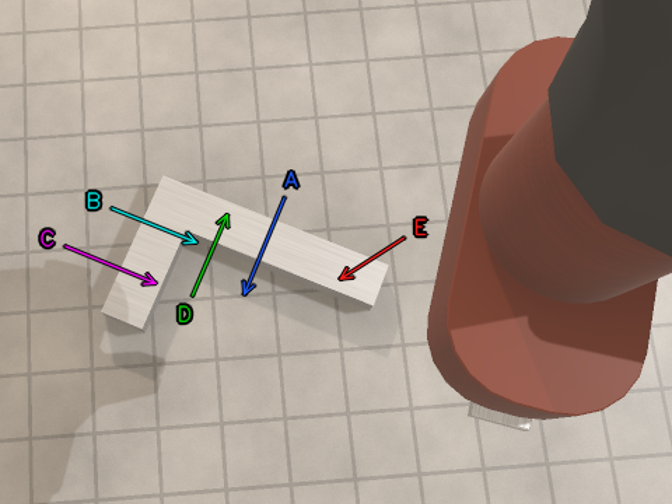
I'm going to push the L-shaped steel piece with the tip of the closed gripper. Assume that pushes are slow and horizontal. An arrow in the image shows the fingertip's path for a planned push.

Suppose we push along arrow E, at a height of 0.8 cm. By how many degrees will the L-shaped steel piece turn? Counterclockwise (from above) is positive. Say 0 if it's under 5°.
-15

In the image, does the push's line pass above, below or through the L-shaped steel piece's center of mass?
Below it

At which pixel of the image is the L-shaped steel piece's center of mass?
[229, 252]

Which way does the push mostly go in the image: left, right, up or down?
left
